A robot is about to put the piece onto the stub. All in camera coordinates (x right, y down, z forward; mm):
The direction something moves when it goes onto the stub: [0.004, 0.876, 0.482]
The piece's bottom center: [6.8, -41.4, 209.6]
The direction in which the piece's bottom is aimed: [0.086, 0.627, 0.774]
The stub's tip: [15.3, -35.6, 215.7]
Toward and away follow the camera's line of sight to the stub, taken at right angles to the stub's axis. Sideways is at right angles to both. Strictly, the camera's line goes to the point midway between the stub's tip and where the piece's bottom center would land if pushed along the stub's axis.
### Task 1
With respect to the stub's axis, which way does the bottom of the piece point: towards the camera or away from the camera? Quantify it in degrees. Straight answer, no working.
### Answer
Away, 22°
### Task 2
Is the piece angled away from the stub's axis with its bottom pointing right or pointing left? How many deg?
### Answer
Right, 4°
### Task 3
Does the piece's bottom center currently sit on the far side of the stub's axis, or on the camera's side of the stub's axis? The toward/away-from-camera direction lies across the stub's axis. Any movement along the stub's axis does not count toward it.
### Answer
Camera's side
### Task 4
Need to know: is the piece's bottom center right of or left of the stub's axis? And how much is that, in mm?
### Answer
Left, 8.3 mm
